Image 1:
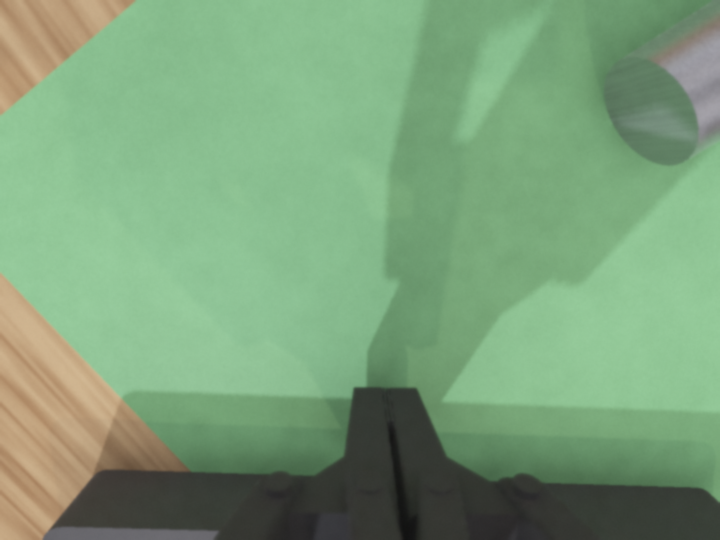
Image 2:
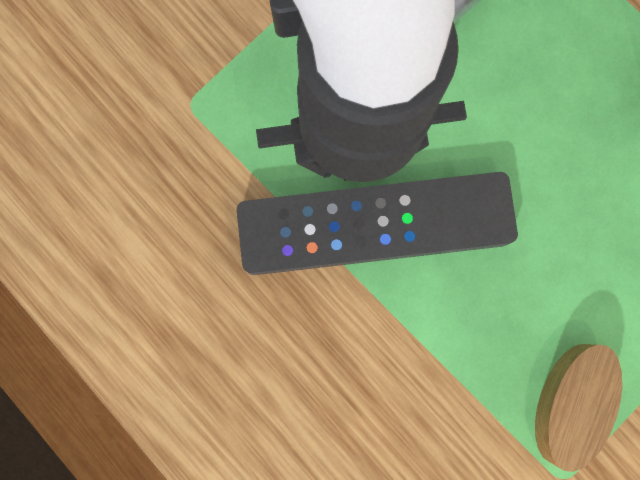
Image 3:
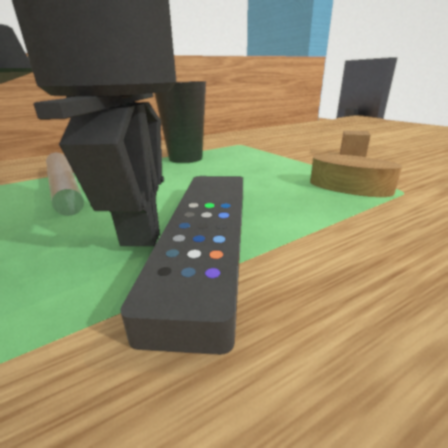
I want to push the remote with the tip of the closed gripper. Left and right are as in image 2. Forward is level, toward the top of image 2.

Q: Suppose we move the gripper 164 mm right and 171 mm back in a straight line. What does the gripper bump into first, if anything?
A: The remote
